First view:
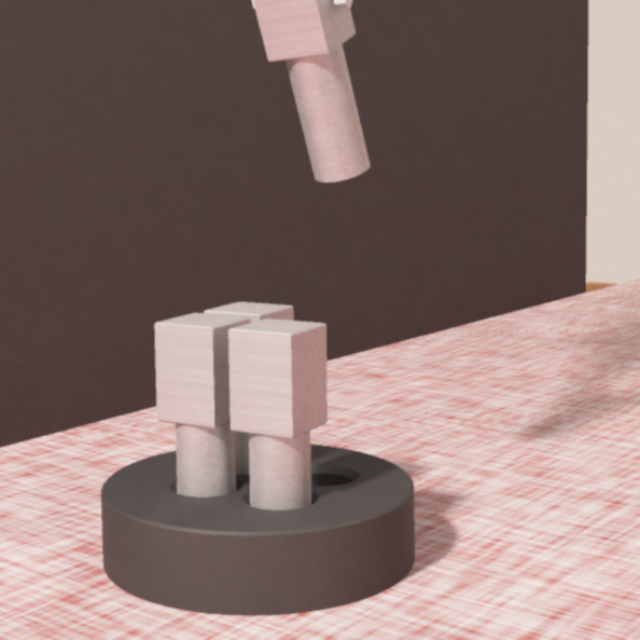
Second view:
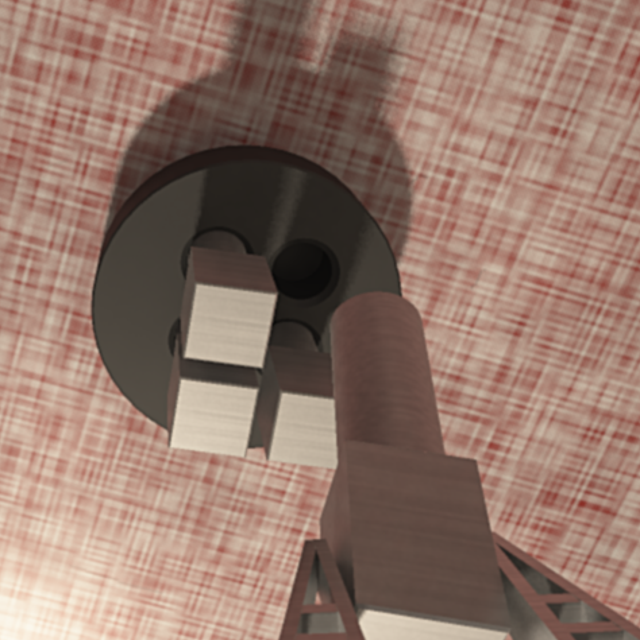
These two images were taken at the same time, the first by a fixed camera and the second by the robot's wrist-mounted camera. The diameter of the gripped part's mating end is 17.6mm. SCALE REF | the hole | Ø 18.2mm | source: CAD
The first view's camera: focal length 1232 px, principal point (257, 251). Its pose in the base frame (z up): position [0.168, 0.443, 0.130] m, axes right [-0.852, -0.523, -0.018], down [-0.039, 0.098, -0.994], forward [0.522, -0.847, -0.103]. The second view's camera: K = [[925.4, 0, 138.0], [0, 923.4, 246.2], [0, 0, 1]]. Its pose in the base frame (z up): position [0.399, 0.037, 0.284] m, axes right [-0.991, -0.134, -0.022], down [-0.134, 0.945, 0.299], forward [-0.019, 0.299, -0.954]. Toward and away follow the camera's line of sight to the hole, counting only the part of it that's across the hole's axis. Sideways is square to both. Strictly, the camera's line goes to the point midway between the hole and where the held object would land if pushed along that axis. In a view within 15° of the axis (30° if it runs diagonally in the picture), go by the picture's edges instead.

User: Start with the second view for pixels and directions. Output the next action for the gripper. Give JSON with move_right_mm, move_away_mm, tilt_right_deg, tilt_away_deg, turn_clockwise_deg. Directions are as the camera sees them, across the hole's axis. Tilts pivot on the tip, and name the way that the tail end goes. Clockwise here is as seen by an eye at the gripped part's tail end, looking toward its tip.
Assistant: {"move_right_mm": -9.6, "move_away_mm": 18.3, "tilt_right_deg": 14, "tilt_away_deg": -14, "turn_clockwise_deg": 0}
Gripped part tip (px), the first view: (342, 171)
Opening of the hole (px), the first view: (323, 475)
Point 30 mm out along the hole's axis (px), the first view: (322, 378)
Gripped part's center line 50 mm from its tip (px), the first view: (304, 15)
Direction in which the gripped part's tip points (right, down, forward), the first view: [0.25, 0.90, 0.35]
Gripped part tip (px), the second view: (375, 326)
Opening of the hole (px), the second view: (302, 273)
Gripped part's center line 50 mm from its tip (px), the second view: (400, 541)
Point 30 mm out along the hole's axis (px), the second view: (319, 310)
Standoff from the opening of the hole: 91.7 mm
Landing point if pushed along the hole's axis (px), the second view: (305, 206)
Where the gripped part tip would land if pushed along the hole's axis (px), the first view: (345, 458)
